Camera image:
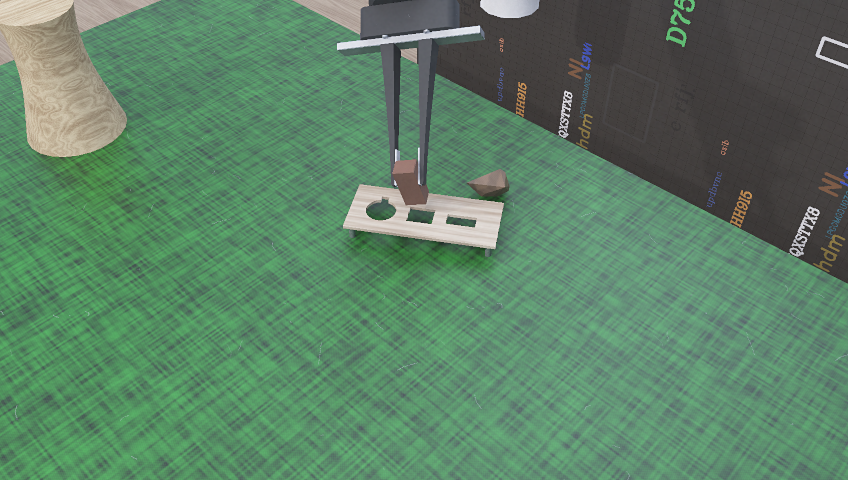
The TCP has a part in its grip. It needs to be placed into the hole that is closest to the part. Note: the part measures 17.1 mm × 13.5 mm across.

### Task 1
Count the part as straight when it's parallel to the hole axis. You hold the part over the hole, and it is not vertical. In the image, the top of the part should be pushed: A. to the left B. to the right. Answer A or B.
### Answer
B
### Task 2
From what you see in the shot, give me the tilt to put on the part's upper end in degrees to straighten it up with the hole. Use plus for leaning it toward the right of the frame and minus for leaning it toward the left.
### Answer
15.1°
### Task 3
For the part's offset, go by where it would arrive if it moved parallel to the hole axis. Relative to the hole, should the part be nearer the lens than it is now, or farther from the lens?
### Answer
Nearer
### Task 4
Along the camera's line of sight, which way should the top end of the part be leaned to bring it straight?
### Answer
Away from the camera
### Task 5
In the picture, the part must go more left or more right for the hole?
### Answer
More right
